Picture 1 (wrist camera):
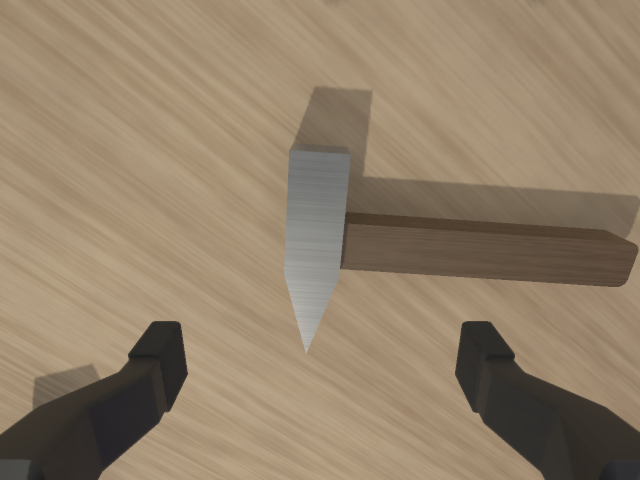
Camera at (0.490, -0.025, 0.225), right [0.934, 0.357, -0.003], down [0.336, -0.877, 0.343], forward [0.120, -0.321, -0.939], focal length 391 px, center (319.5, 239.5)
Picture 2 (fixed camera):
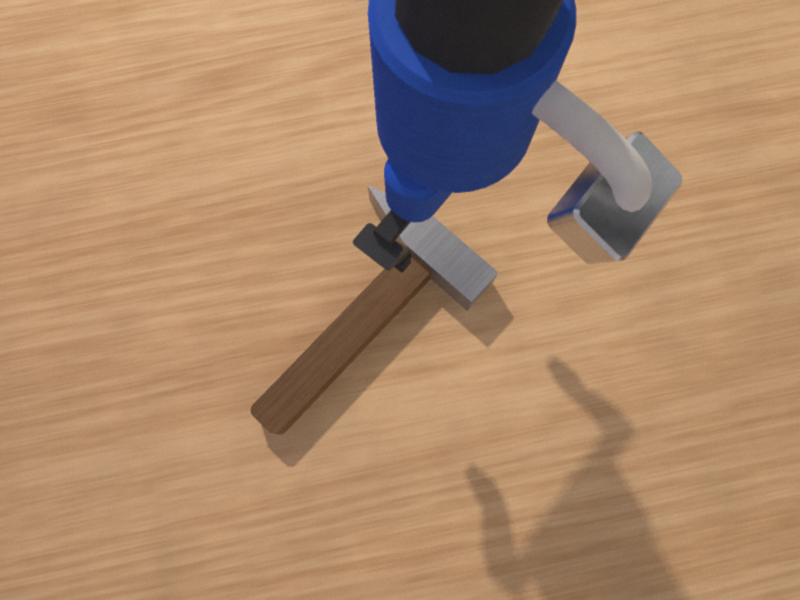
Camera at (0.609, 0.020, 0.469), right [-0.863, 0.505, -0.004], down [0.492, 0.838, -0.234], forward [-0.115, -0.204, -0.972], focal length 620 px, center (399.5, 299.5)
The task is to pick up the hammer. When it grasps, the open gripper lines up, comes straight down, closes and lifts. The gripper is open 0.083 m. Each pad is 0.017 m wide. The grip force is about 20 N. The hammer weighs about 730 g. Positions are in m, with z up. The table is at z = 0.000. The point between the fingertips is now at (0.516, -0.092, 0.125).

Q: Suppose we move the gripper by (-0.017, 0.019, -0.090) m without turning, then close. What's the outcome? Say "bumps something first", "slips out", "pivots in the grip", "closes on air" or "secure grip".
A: closes on air
